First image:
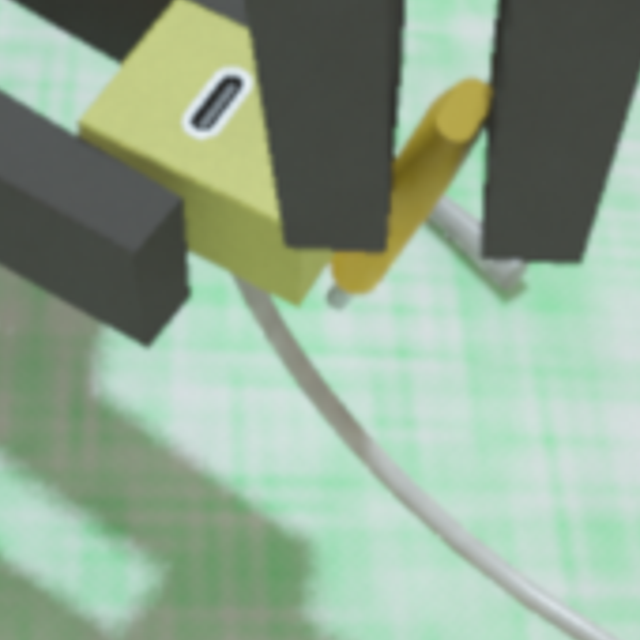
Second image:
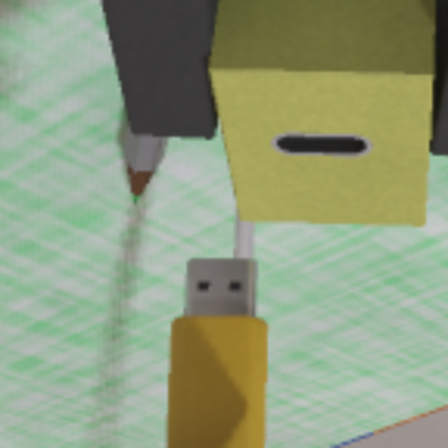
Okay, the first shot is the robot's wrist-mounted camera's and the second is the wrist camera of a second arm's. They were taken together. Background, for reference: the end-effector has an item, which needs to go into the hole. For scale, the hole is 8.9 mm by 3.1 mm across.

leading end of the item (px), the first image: (349, 278)
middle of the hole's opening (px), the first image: (217, 102)
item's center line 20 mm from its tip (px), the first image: (407, 192)
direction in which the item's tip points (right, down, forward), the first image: [-0.40, 0.26, 0.88]
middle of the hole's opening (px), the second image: (321, 144)
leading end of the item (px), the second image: (222, 260)
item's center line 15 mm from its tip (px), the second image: (217, 390)
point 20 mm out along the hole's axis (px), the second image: (308, 330)
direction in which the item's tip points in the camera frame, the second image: [0.01, -0.99, 0.15]
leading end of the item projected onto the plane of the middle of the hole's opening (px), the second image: (223, 251)
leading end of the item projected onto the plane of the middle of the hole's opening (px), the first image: (349, 283)
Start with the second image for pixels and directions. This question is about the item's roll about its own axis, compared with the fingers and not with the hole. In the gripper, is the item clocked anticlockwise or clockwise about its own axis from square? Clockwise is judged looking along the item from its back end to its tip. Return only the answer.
clockwise
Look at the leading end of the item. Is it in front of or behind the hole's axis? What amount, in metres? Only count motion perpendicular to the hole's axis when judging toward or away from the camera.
0.0251 m behind
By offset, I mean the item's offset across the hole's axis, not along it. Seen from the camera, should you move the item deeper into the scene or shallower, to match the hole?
Shallower
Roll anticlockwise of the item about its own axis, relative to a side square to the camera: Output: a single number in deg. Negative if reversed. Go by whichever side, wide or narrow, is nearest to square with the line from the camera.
9.7
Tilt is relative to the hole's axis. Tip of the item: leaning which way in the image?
Left
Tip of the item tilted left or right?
Left
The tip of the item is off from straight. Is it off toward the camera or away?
toward
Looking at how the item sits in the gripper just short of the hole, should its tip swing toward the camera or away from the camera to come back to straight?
Its tip should swing 13.1° away from the camera.
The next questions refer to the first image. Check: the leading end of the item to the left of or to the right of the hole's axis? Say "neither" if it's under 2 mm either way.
right
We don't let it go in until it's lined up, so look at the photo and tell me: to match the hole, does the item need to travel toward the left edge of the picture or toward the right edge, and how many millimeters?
Toward the left edge, 14.7 mm
